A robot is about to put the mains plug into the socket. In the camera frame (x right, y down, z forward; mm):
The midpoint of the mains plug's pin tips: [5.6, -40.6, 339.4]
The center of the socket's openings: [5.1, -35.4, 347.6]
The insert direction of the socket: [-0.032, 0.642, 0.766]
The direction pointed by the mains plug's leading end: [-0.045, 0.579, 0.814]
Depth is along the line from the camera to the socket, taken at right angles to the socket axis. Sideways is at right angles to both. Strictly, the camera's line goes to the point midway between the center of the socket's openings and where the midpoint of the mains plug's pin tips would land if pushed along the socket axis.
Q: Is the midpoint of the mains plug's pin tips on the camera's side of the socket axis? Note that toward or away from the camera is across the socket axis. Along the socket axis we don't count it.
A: yes

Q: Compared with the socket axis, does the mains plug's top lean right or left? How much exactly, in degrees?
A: 1° right

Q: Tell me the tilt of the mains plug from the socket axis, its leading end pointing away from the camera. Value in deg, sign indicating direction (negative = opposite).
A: 5
